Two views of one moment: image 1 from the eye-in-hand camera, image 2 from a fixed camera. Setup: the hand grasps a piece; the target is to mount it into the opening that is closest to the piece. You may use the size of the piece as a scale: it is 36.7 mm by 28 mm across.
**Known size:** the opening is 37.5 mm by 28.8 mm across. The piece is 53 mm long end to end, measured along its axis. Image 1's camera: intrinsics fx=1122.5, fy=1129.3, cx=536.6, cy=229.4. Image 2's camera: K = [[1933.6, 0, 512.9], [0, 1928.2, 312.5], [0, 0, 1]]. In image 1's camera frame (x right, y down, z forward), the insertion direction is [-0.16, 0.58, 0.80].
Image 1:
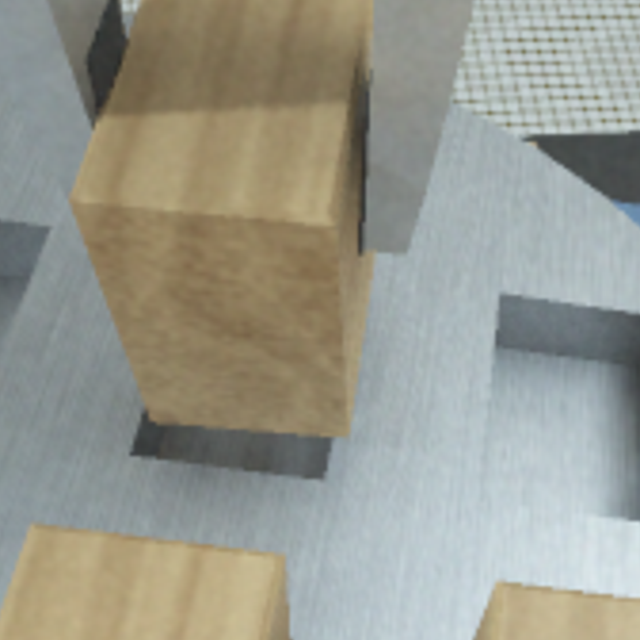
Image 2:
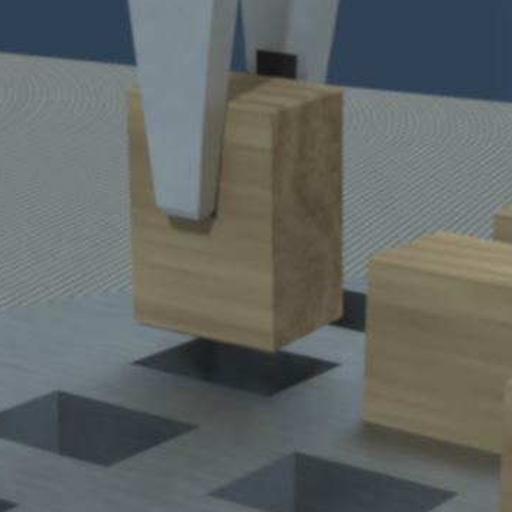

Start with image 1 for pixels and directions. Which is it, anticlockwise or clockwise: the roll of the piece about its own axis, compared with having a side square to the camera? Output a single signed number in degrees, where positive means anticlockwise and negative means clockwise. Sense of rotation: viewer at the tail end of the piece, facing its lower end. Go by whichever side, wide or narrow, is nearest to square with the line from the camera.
-17
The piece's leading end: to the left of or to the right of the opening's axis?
Right
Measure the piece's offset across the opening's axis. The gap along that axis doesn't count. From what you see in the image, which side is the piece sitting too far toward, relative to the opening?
The right
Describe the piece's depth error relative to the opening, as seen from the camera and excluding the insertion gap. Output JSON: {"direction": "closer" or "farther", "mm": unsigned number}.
{"direction": "farther", "mm": 1}
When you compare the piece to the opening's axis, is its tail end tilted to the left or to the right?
Left
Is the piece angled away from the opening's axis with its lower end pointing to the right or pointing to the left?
Right
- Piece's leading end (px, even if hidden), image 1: (273, 323)
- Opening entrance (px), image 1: (255, 357)
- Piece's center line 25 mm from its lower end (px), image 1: (258, 226)
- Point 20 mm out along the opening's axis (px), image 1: (249, 290)
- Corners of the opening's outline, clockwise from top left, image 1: (193, 247), (365, 272), (324, 481), (129, 455)
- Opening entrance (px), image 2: (237, 363)
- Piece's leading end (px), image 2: (239, 321)
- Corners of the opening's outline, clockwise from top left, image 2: (129, 363), (209, 333), (343, 364), (268, 397)
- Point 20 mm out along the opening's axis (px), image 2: (238, 277)
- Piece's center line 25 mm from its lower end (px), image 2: (237, 214)
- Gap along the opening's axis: 9 mm
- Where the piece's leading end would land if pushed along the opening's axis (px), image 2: (238, 359)
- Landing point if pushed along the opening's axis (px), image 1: (275, 351)
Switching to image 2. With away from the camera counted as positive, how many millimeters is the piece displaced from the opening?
3 mm
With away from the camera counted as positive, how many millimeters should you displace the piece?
-3 mm
